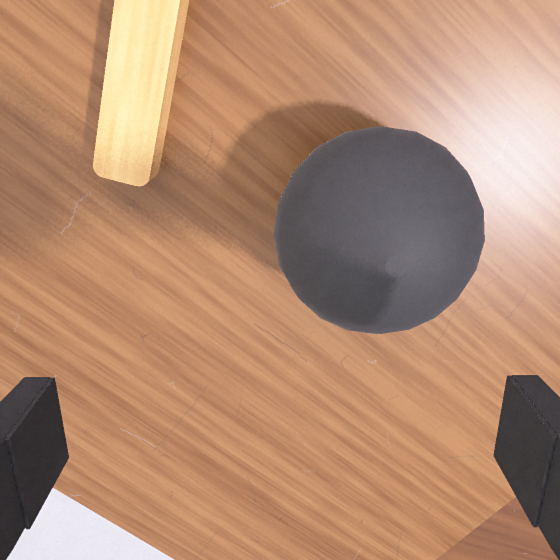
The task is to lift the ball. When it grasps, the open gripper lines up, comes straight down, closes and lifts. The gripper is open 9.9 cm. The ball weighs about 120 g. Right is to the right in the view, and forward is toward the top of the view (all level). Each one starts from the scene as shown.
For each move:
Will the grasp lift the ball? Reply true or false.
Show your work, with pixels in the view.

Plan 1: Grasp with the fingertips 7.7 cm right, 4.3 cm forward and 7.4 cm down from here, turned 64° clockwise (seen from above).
Open fingertips: (466, 19) and (557, 296)
Their height above the table: 4.3 cm
Way in: clear.
Between the pads: nothing. They close 0.3 cm to the side of it.
Answer: false

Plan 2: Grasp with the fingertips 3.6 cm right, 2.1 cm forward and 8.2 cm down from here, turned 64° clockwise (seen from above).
Open fingertips: (322, 97) and (429, 340)
Their height above the table: 3.5 cm
Way in: clear.
The fingers overlap it by 3.7 cm from their tips.
Width at the pads: 7.1 cm
Once gripped, the pads press on it head-on.
Weight: about 120 g
Center of mass: (375, 232), 0.2 cm horizontally from the middle of where it's gripped
The pads can hold that.
Answer: true

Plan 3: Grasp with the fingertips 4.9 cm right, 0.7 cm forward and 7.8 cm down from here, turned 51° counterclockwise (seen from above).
Open fingertips: (327, 363) and (521, 159)
Their height above the table: 3.9 cm
Way in: clear.
The fingers overlap it by 3.2 cm from their tips.
Width at the pads: 6.8 cm
Once gripped, the pads press on it about 20° from head-on.
Weight: about 120 g
Center of mass: (375, 232), 2.0 cm horizontally from the middle of where it's gripped
The pads can hold that.
Answer: true
